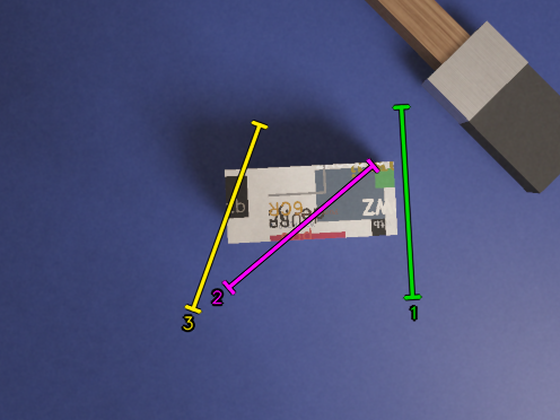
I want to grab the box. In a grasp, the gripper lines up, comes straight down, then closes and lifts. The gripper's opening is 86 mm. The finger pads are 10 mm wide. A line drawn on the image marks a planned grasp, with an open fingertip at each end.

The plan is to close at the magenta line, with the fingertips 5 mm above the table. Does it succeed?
No
